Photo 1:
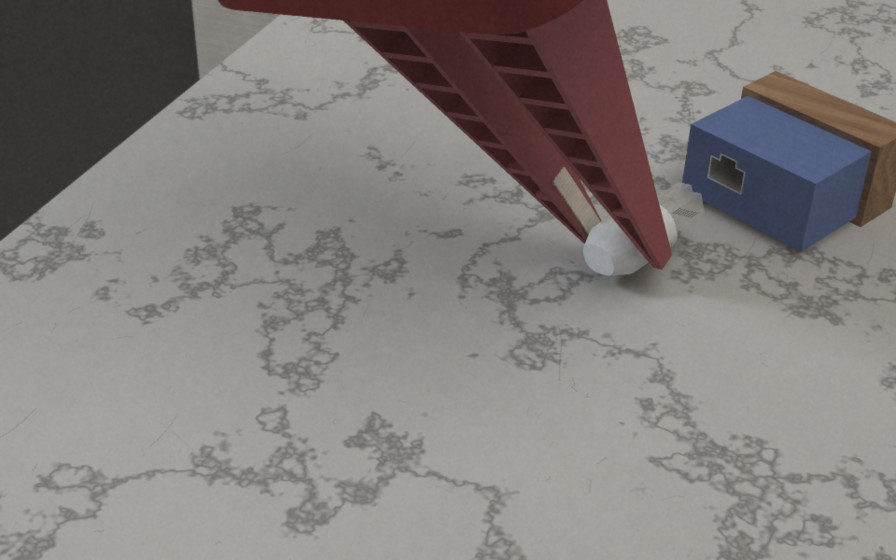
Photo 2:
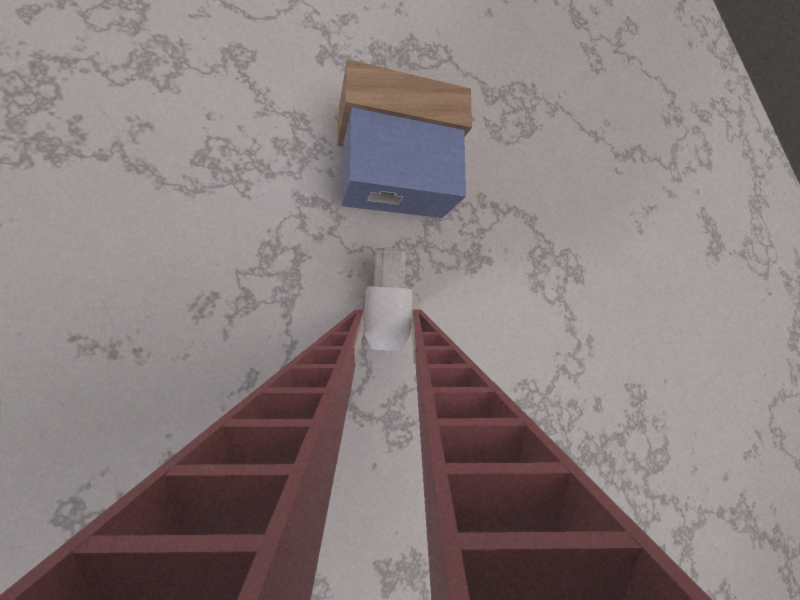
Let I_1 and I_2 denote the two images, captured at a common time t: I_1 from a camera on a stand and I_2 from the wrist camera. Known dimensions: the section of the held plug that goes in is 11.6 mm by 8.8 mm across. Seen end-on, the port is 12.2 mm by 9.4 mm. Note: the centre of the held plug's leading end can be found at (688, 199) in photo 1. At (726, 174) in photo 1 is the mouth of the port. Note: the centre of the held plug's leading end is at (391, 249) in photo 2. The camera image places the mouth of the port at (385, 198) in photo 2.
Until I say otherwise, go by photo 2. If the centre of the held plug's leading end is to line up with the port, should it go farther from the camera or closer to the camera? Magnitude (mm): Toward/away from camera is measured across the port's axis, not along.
0.3 mm farther

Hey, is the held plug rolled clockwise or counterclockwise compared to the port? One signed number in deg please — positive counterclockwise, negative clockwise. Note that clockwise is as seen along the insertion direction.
16

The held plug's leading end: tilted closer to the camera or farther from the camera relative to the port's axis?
closer

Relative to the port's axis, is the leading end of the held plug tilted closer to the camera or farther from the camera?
closer

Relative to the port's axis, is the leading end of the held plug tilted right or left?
right

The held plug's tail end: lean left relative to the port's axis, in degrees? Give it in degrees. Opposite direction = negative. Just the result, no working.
3

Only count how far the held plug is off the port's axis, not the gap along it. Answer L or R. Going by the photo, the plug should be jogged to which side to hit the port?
L
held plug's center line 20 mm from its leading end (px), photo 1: (642, 230)
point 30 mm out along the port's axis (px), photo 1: (662, 209)
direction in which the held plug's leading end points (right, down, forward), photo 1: [0.75, -0.47, 0.48]
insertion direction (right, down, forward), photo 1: [0.74, -0.38, 0.56]
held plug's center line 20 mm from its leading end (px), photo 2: (388, 301)
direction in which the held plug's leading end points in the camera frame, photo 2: [0.05, -1.00, 0.04]
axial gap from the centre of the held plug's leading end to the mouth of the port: 21.3 mm
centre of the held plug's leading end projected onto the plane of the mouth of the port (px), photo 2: (391, 198)
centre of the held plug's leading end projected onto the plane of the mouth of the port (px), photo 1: (733, 175)

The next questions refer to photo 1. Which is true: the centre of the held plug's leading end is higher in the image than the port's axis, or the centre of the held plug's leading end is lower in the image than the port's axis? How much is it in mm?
1.2 mm lower

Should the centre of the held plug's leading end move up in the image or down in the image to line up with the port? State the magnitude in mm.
1.2 mm up
